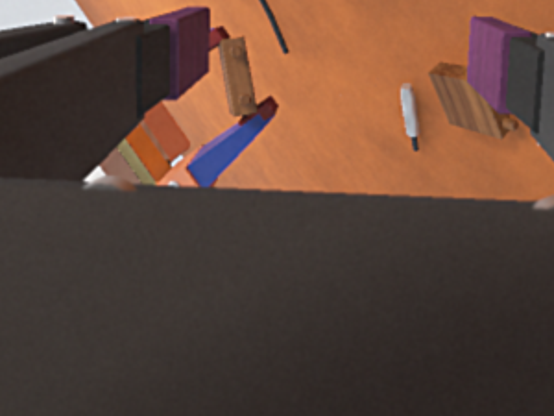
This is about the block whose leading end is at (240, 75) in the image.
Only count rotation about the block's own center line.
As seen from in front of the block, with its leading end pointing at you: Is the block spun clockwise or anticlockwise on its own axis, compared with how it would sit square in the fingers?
Clockwise
